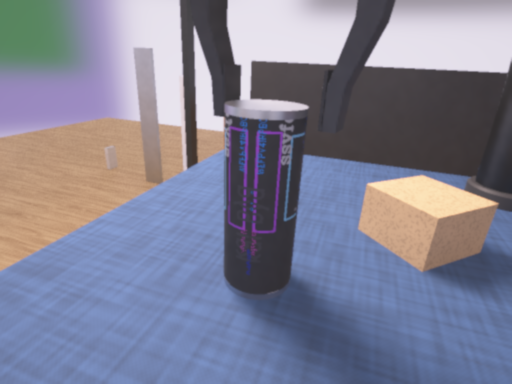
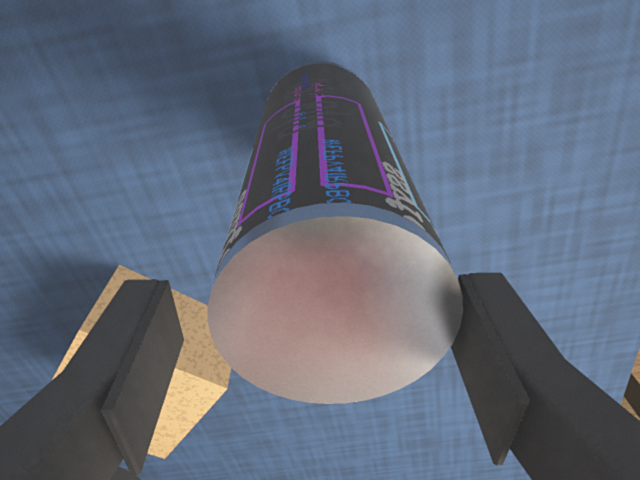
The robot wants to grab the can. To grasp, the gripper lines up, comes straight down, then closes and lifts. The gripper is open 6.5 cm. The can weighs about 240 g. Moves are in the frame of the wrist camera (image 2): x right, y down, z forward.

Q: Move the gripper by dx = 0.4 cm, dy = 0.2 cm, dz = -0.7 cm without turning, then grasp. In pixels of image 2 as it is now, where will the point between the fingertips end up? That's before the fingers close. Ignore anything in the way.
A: (334, 323)

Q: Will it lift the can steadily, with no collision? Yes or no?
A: Yes
